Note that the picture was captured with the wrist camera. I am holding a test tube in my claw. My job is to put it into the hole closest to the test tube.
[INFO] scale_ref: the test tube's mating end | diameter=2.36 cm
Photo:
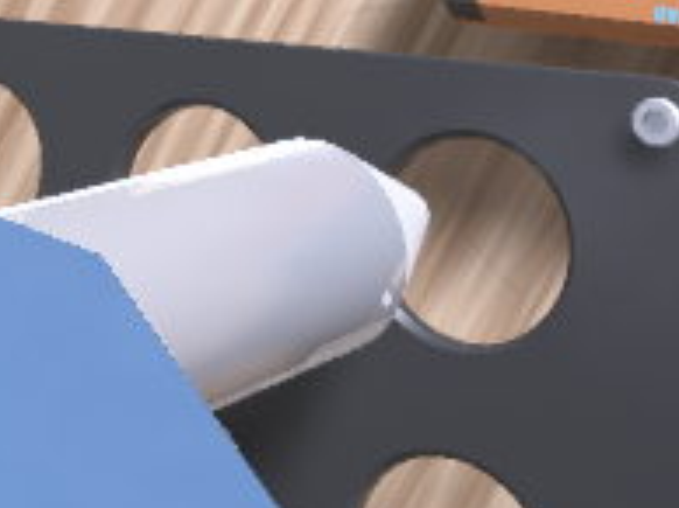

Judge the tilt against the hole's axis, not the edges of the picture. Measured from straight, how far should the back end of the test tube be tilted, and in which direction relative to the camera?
8°, toward the camera
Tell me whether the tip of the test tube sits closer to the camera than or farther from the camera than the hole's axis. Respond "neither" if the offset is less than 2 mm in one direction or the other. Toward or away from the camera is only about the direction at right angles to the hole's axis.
Farther
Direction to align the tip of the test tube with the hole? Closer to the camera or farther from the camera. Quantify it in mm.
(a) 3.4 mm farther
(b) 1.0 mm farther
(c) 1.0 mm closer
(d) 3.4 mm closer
d
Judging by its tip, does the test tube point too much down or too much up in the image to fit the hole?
up
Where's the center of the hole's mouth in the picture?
(464, 239)
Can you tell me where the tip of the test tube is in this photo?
(407, 213)
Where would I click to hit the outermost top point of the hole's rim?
(454, 136)
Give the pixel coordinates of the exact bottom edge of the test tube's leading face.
(411, 238)
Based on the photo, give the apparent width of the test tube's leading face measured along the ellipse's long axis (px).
50
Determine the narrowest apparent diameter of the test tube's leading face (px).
41
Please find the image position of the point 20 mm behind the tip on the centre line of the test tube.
(318, 243)
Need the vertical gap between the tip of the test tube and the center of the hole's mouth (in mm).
9.3
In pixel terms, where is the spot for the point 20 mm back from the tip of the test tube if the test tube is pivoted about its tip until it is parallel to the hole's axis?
(338, 214)
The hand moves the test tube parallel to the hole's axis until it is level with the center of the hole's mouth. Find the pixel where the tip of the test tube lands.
(435, 213)
